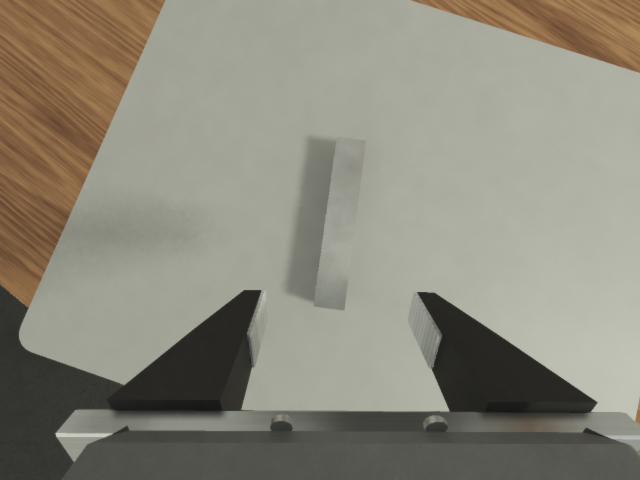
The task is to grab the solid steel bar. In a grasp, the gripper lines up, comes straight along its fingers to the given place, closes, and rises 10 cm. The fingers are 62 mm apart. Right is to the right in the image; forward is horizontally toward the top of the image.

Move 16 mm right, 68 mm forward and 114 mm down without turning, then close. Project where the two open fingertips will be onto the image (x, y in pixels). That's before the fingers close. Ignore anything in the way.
(310, 208) and (378, 209)

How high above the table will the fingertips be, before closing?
6 mm

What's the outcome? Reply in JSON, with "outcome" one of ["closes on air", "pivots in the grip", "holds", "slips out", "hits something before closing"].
{"outcome": "holds"}

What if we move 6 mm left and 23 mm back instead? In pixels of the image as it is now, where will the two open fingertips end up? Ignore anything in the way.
(250, 361) and (397, 362)

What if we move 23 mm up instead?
(253, 315) and (435, 317)
